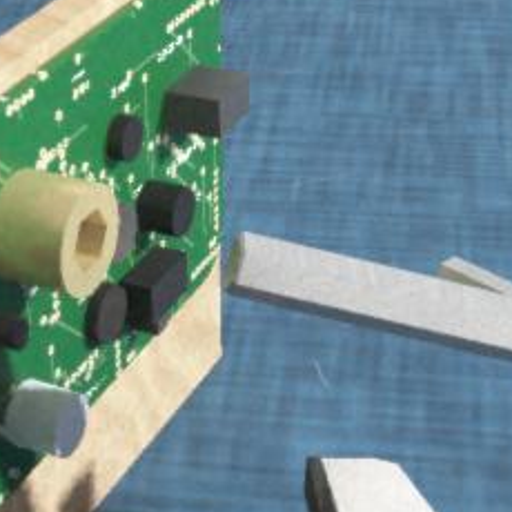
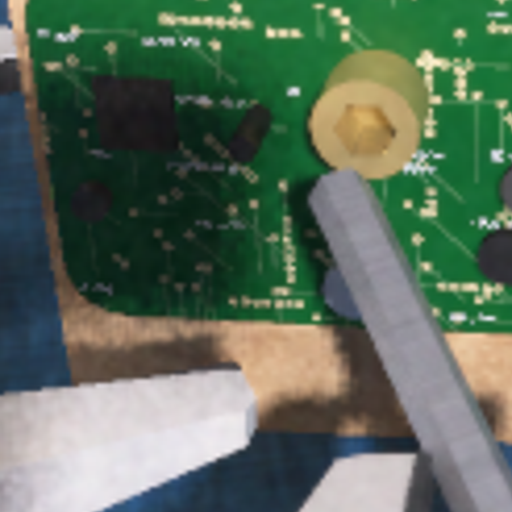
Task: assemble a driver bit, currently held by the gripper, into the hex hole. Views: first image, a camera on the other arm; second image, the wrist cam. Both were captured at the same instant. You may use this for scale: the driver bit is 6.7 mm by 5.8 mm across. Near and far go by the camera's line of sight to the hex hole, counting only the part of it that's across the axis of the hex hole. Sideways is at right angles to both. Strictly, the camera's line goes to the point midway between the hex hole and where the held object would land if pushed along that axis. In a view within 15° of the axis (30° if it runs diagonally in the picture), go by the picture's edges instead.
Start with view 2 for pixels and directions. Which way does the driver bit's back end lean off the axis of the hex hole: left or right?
Right
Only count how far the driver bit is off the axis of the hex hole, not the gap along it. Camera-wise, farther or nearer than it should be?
Nearer
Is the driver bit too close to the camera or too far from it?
Too close
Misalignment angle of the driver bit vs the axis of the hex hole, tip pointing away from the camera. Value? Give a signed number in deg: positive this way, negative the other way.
-8.9
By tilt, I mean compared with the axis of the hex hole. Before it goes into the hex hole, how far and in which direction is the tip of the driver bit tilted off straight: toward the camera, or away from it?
8.9° toward the camera
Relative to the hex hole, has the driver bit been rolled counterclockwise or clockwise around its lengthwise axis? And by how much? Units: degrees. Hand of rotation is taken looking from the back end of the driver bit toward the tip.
2.4° counterclockwise
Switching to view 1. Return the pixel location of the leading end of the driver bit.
(231, 262)
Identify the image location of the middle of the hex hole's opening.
(90, 241)
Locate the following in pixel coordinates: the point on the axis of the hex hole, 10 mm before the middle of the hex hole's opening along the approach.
(174, 260)
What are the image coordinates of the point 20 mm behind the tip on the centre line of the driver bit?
(417, 306)
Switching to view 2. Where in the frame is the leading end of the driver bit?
(337, 187)
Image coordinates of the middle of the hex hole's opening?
(365, 131)
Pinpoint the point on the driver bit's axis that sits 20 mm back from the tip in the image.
(404, 328)
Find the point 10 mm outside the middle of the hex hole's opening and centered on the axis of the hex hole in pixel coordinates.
(349, 170)
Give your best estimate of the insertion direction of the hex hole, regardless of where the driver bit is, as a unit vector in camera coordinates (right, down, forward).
[0.03, -0.51, 0.86]
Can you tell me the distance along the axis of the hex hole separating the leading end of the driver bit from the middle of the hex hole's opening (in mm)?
16
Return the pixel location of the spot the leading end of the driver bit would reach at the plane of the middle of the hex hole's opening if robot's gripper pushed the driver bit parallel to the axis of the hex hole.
(364, 120)
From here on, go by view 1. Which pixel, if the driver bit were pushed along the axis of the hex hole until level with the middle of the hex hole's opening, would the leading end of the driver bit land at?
(89, 230)
